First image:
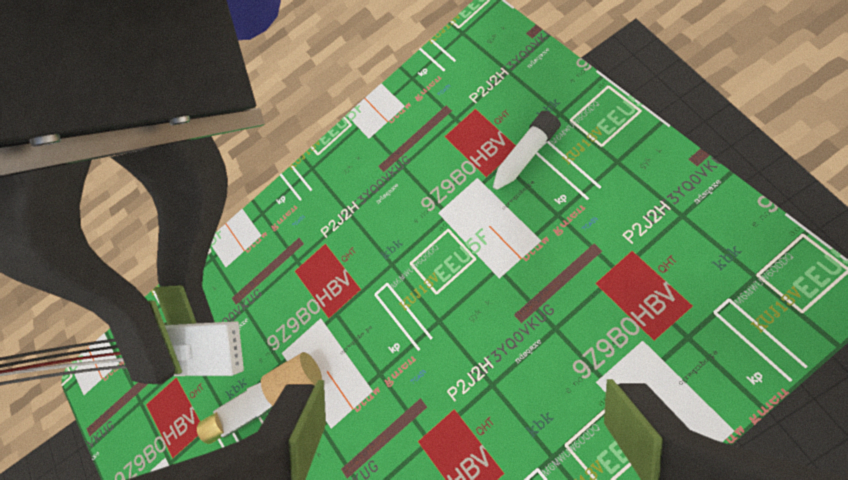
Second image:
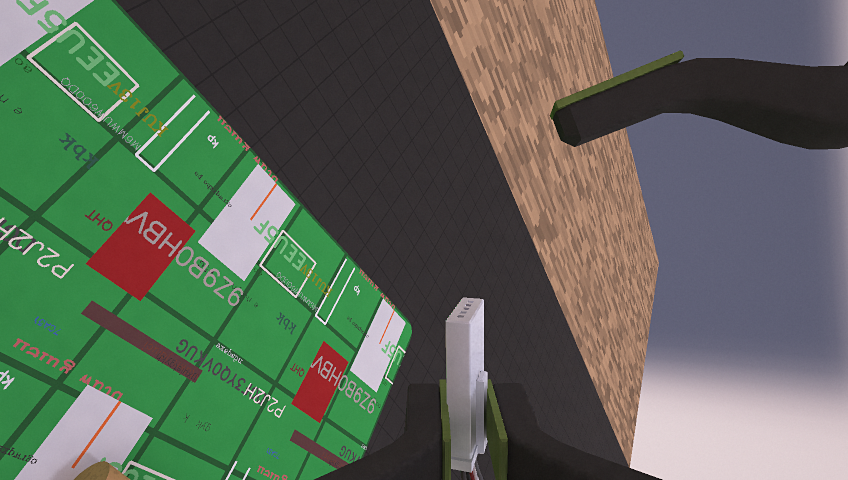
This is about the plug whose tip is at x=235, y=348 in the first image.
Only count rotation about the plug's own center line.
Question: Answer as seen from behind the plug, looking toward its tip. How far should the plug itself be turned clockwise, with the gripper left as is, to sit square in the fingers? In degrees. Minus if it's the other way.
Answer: 17
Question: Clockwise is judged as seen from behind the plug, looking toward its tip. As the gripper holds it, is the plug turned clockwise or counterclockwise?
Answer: counterclockwise
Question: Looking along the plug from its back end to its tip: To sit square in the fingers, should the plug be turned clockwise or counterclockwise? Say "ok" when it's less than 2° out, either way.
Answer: clockwise
